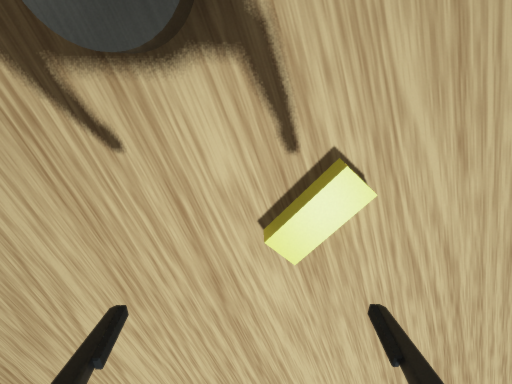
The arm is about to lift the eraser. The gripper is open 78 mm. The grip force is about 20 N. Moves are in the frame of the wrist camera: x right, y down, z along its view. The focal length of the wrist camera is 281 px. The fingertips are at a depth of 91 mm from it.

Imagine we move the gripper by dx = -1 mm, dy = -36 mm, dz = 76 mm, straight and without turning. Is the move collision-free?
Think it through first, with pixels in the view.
Path of the gripper's tip: (249, 308) to (249, 195)
Height above the table: 68 mm to -17 mm
After 56 mm, a finger hits the eraser at (326, 223).
Answer: No

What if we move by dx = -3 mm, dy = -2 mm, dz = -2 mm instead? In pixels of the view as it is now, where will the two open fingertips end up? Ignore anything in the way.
(114, 305) and (359, 304)

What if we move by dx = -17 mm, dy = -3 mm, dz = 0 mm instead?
(74, 299) and (315, 298)

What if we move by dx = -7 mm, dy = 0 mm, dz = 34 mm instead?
(147, 277) and (322, 276)

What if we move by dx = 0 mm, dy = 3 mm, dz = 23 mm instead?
(154, 292) and (345, 292)

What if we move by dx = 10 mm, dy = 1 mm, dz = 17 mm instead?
(174, 293) and (376, 292)

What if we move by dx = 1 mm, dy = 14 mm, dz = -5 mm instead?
(121, 361) and (376, 359)

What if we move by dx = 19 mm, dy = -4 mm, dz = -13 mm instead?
(176, 313) and (454, 312)
